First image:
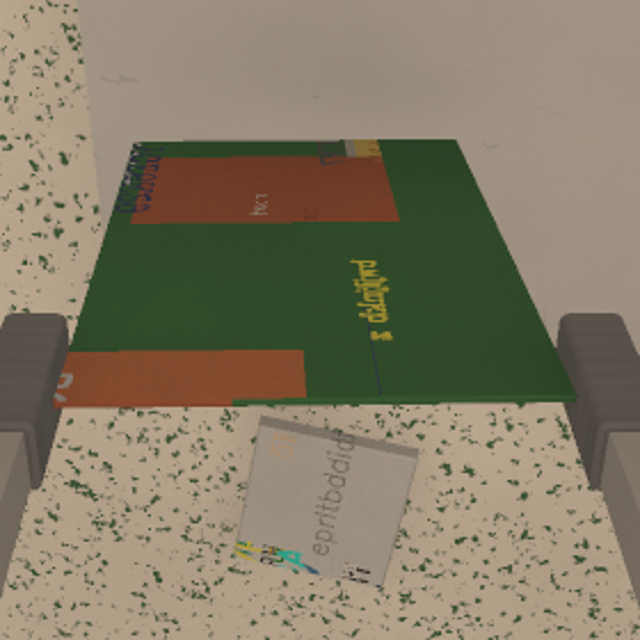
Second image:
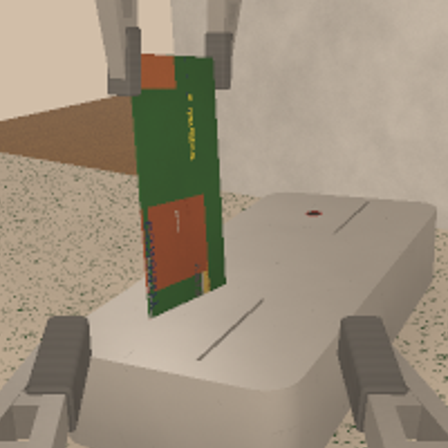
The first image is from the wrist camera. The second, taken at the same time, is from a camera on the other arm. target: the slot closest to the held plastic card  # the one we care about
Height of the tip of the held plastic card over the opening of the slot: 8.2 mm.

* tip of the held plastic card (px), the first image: [295, 142]
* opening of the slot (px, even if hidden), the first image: [305, 212]
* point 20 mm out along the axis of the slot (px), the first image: [291, 265]
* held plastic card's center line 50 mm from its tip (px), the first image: [305, 262]
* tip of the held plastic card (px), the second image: [190, 300]
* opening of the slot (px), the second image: [233, 327]
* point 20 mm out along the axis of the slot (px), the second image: [231, 275]
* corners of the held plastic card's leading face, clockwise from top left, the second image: [151, 317], [222, 285], [224, 285], [153, 318]
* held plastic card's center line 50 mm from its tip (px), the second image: [181, 162]
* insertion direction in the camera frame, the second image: [0.06, 0.92, 0.38]
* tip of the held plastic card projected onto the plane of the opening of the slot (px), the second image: [191, 320]
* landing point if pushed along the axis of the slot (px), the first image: [301, 124]
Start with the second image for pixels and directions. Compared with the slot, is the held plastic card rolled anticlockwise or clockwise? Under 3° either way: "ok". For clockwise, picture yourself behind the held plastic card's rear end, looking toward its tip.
ok
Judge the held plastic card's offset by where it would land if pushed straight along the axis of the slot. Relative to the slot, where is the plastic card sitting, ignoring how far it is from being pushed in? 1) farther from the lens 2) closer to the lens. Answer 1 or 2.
1
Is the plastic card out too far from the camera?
Yes
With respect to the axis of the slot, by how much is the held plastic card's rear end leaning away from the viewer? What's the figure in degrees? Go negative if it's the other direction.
+9.8
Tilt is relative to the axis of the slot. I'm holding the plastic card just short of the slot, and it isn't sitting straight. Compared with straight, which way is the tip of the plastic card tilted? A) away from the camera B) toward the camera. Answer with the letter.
B
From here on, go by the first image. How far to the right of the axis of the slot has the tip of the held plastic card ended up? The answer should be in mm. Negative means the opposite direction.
-5.1
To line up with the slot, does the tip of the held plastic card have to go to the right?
yes
